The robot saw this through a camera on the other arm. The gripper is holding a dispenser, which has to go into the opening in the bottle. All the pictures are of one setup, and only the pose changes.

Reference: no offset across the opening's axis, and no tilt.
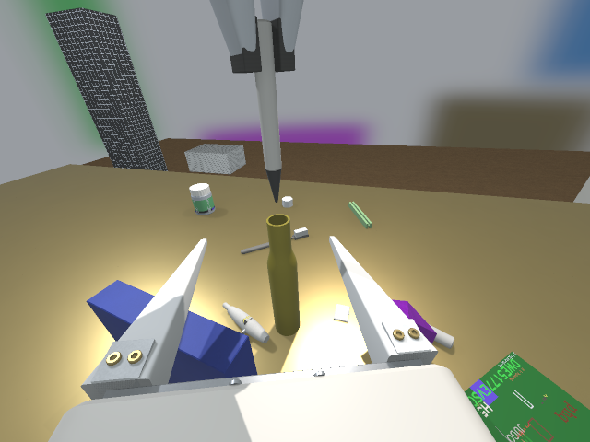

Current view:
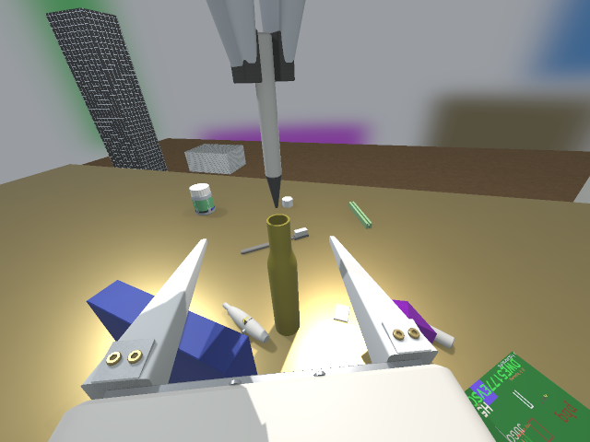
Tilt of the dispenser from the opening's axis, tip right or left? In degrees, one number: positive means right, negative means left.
0
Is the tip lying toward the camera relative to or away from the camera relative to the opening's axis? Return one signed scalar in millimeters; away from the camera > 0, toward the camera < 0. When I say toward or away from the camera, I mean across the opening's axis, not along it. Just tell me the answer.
0.5
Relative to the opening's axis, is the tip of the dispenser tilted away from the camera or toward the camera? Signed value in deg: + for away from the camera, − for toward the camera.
0
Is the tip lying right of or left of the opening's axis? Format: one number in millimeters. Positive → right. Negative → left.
-0.3
